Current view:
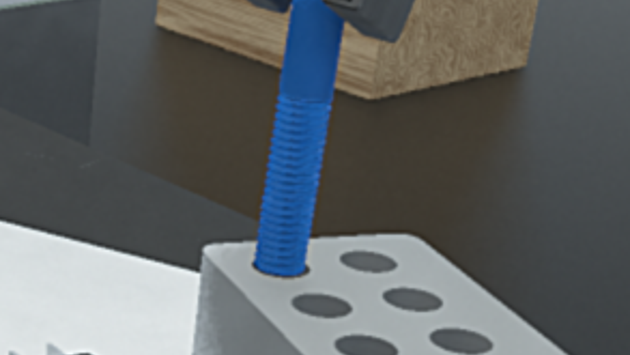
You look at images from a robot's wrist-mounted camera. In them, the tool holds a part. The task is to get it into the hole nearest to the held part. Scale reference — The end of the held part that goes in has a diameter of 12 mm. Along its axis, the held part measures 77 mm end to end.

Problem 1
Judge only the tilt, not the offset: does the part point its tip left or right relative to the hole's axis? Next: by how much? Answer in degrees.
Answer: Left, 1°
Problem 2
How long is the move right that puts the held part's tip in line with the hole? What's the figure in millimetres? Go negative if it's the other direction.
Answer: +0.5
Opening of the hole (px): (280, 266)
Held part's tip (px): (278, 266)
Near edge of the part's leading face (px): (277, 275)
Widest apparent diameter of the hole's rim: 59 px
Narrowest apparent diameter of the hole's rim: 21 px
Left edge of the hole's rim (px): (251, 263)
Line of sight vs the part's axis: 69°
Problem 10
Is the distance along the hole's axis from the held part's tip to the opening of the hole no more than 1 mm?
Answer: Yes
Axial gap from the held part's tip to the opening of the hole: 0.3 mm
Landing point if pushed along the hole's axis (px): (278, 268)
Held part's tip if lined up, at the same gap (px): (281, 265)
